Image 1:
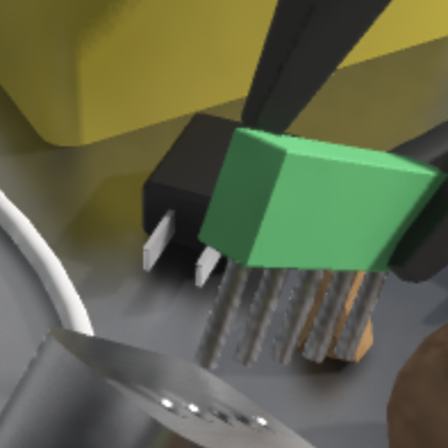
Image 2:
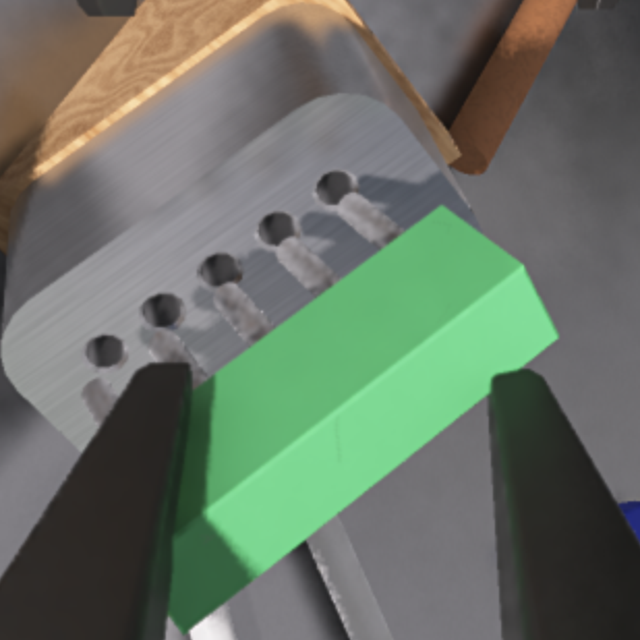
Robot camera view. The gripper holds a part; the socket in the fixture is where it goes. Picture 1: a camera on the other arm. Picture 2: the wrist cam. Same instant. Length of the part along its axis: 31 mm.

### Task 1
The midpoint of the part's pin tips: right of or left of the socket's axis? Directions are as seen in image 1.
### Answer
right
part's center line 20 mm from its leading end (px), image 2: (305, 385)
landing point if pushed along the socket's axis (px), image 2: (215, 238)
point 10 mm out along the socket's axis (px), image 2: (229, 320)
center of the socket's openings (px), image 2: (220, 272)
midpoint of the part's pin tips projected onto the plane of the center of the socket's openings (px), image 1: (235, 430)

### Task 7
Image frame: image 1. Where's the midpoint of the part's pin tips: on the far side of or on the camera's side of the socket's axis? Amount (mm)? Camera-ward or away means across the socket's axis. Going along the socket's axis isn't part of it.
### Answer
4 mm to the camera's side

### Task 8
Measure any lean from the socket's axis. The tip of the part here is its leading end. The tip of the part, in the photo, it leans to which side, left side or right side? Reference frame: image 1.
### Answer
right

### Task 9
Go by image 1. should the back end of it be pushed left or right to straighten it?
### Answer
right
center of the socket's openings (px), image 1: (222, 417)

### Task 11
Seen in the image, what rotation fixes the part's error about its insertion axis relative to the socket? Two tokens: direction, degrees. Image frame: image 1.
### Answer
anticlockwise 8

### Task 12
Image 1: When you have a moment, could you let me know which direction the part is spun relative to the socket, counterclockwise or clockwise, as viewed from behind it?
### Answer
Clockwise

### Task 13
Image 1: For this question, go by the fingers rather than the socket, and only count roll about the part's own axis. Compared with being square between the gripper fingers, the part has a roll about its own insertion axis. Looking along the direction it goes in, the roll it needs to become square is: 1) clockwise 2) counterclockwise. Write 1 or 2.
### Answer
1

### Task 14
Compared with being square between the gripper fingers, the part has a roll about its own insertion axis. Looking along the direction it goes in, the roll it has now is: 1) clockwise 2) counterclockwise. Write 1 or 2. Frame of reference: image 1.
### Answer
2

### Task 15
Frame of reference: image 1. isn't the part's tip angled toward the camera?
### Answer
no
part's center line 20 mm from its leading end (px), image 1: (327, 231)
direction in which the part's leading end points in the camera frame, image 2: [-0.46, -0.25, 0.85]
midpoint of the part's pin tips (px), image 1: (279, 359)
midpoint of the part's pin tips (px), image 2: (227, 296)
